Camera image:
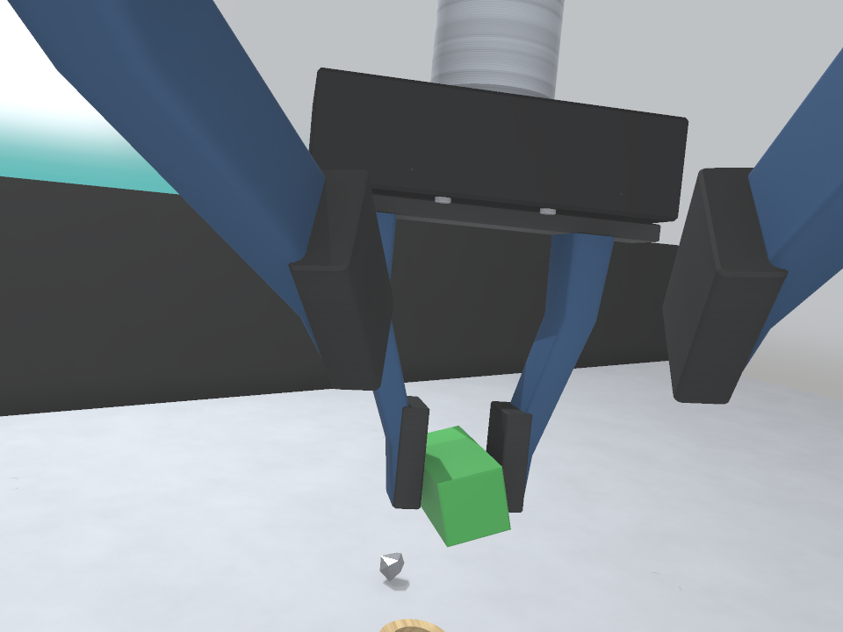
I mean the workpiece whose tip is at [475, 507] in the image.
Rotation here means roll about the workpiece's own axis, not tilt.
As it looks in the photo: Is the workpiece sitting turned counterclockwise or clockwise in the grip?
counterclockwise

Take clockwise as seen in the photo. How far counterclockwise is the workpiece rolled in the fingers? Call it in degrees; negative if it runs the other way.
15

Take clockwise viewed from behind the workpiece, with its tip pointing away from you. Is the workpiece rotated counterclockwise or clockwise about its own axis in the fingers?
clockwise
